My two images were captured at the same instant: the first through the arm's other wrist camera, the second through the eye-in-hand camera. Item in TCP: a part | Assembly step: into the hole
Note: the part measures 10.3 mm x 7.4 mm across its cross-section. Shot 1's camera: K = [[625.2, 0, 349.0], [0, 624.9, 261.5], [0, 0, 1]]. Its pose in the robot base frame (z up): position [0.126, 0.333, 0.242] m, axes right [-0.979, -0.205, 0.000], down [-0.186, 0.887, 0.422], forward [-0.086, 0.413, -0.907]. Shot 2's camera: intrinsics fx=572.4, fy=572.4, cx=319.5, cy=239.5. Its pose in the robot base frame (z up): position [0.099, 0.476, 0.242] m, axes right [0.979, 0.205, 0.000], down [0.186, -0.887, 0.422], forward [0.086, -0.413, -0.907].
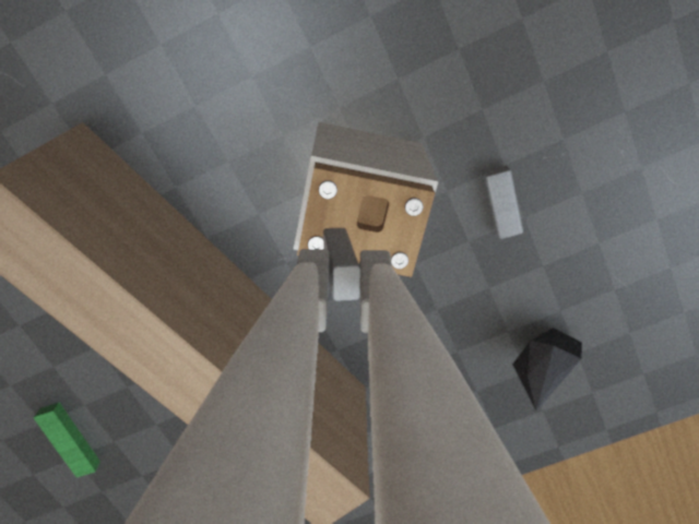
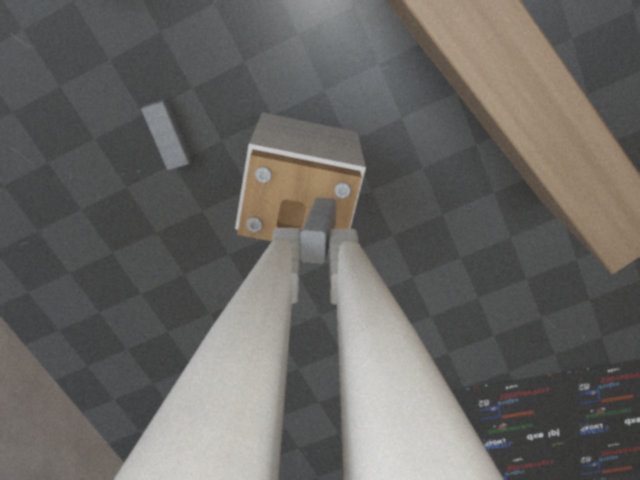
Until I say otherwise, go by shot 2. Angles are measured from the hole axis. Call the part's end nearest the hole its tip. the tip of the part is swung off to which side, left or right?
right

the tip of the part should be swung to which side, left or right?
left

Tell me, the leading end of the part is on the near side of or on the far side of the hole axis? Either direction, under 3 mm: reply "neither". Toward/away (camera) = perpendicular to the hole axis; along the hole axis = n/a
Near side

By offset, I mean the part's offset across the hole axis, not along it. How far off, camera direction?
6.3 mm too close to the camera.

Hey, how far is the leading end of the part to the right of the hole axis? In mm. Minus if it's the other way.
11.5

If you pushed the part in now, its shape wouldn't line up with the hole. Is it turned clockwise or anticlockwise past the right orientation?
It's turned anticlockwise past it.

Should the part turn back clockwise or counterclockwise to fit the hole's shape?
clockwise
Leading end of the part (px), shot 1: [334, 242]
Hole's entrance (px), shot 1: [372, 214]
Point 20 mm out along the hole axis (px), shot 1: [375, 238]
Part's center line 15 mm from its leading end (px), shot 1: [340, 263]
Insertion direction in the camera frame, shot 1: [0.00, -0.42, 0.91]
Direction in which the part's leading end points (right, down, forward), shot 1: [-0.14, -0.42, 0.90]
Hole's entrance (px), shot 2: [290, 216]
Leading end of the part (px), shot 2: [325, 212]
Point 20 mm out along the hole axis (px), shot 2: [288, 240]
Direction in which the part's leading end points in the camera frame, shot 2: [0.14, -0.42, 0.90]
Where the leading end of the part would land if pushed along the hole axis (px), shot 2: [324, 201]
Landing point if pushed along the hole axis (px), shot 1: [335, 230]
